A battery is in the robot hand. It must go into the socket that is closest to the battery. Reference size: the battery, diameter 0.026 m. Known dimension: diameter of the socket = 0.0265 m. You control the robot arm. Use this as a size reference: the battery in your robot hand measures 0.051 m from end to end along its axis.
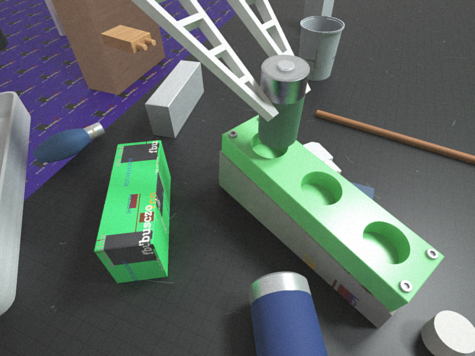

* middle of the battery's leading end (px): [277, 134]
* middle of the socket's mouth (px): [269, 144]
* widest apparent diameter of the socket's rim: 38 px
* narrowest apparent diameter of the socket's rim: 27 px
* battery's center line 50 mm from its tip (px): [285, 66]
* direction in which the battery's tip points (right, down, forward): [0.01, 0.62, 0.79]
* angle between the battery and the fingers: 57 deg
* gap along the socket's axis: 11 mm
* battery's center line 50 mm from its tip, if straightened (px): [292, 67]
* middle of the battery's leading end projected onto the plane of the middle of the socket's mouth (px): [274, 146]
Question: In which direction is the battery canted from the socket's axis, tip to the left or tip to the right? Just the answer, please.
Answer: right
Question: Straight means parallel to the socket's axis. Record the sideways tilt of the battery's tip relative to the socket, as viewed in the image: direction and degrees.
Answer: Right, 4°
